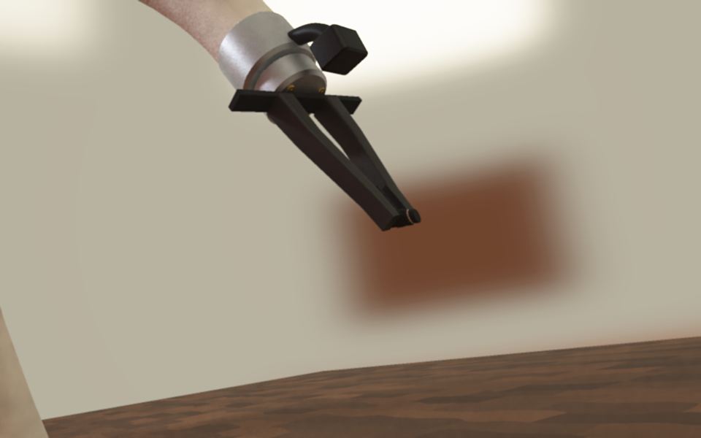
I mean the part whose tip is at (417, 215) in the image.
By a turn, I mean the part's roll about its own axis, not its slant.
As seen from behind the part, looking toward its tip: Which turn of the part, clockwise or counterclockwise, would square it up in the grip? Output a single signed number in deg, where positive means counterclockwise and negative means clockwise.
32

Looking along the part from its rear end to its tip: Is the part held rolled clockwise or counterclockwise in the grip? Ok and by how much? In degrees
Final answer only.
32° clockwise

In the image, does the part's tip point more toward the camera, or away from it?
Toward

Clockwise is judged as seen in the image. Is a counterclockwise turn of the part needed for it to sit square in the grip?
No

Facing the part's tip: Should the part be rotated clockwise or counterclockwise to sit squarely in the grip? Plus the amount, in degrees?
32° clockwise
